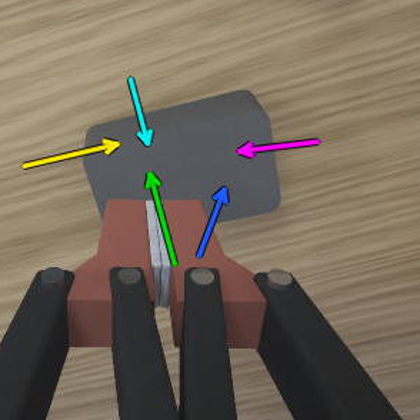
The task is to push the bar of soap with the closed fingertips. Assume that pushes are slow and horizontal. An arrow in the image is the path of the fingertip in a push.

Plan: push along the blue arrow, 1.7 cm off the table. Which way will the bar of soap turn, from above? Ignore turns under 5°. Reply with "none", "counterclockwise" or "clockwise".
counterclockwise
